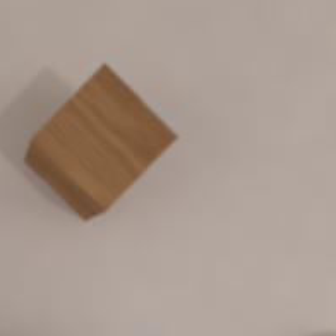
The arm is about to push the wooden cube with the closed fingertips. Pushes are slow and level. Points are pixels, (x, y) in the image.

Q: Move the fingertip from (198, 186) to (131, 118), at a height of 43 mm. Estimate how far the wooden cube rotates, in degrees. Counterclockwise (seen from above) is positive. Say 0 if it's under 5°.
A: 31
